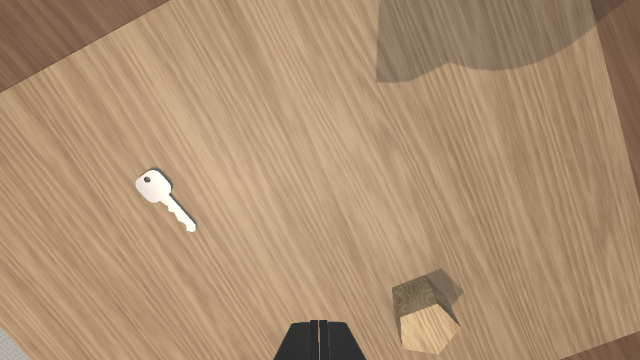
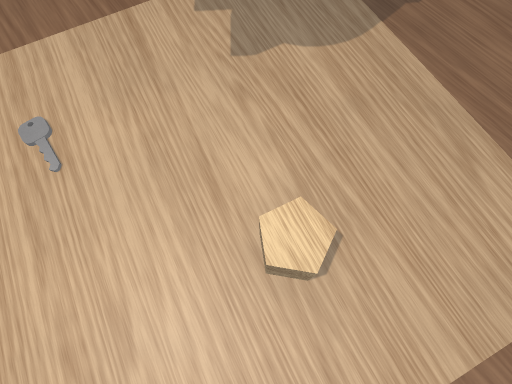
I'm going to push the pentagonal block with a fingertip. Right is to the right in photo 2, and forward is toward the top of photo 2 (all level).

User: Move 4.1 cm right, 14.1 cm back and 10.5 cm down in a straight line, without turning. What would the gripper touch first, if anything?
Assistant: Nothing
